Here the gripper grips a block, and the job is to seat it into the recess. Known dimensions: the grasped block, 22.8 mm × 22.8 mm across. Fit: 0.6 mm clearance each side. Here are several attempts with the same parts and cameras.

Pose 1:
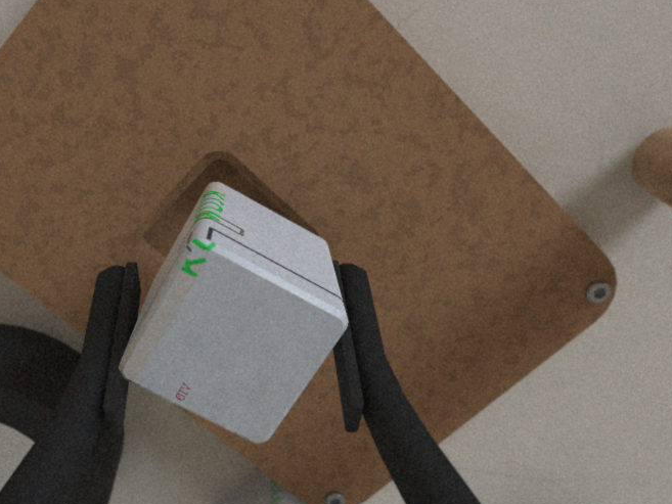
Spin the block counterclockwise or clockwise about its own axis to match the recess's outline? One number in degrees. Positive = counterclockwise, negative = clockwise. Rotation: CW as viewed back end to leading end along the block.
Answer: -14

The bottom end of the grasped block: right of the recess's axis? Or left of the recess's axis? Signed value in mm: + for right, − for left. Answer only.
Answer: 3

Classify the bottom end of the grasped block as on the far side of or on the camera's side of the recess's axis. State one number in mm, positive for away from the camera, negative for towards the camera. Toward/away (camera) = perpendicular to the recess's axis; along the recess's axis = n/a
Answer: -1

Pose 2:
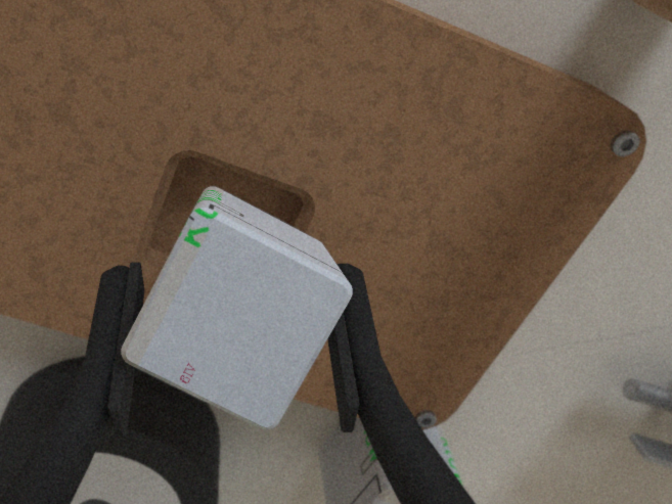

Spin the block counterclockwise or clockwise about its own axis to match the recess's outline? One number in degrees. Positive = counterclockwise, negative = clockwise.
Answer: 7

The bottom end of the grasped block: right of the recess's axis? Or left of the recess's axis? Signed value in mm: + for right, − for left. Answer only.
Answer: 3

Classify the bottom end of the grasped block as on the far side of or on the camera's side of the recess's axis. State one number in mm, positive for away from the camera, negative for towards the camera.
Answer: 1

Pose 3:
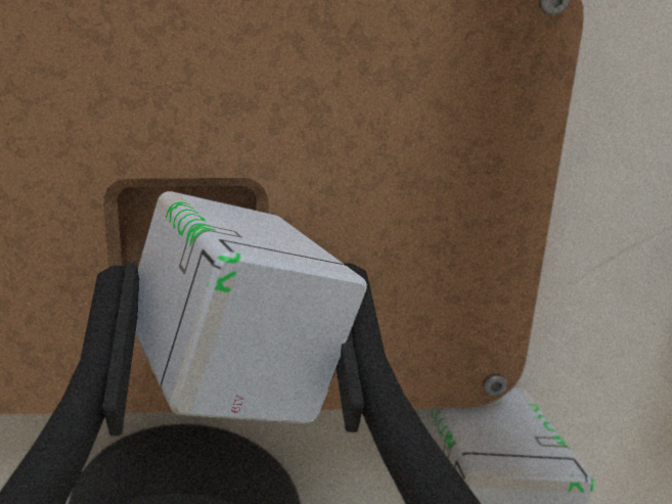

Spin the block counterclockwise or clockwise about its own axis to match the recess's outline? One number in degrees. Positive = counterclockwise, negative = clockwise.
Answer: 19

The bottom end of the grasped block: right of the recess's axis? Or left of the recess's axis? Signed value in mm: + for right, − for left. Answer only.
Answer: 3

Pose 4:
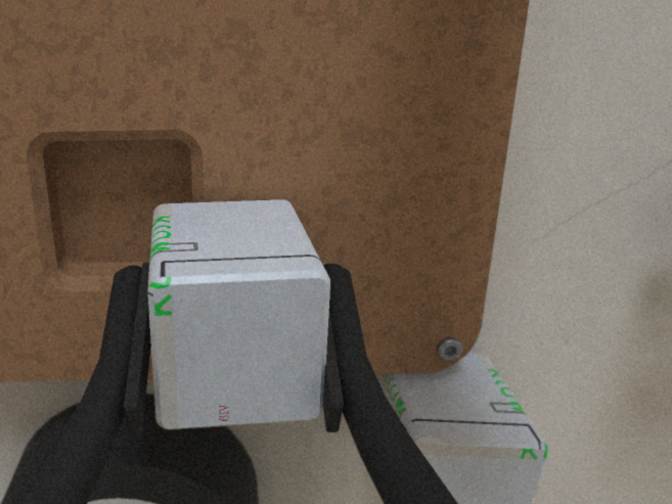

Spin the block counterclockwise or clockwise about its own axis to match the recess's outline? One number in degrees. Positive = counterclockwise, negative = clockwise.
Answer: 1

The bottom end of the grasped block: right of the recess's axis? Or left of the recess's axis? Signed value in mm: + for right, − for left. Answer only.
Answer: 19

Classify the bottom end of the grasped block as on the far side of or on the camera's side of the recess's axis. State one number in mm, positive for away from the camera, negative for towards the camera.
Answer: 4

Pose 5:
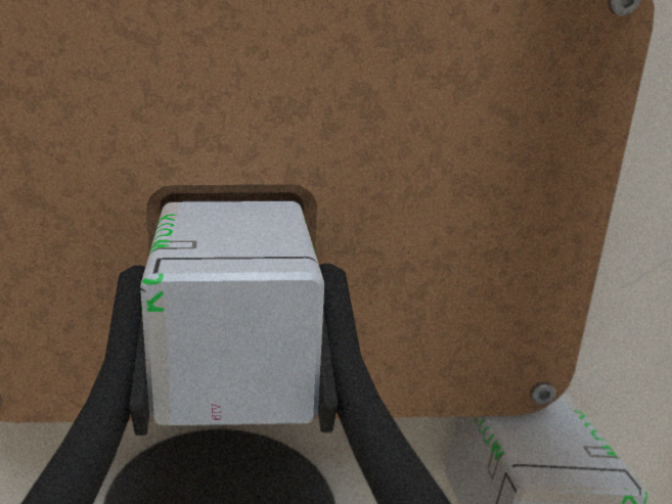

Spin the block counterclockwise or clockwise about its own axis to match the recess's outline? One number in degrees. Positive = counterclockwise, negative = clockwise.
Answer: 0

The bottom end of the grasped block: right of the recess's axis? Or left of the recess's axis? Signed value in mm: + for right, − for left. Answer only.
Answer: 0

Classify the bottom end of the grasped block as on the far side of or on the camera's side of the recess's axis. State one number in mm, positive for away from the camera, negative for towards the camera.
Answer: 0

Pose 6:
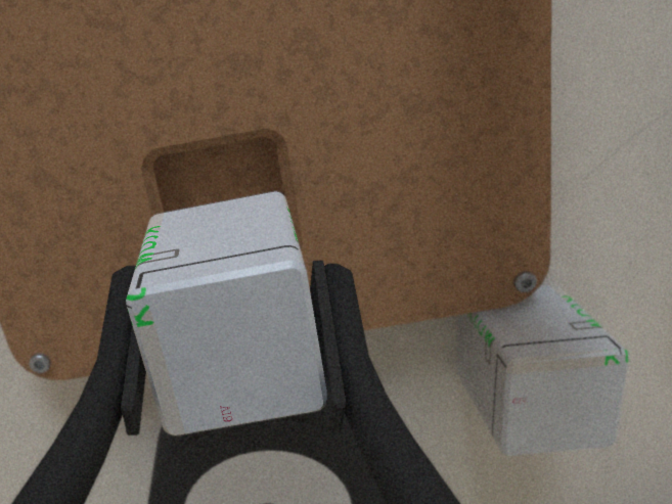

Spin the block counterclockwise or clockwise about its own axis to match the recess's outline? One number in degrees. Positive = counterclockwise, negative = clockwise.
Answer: -1

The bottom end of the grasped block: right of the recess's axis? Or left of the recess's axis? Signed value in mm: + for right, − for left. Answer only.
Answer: 1

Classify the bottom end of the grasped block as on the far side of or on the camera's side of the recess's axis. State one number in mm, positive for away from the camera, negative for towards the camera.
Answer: 3

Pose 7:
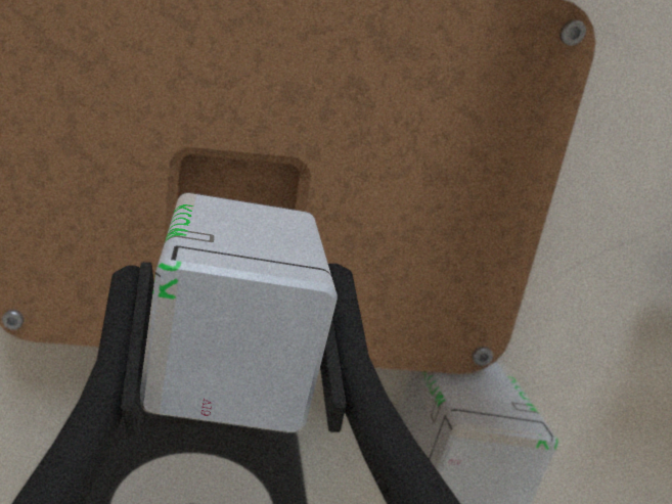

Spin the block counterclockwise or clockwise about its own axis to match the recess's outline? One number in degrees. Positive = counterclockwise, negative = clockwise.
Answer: 4

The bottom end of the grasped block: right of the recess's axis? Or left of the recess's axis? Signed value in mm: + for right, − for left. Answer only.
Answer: 0

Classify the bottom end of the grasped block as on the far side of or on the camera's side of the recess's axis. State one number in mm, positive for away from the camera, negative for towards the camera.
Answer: 0
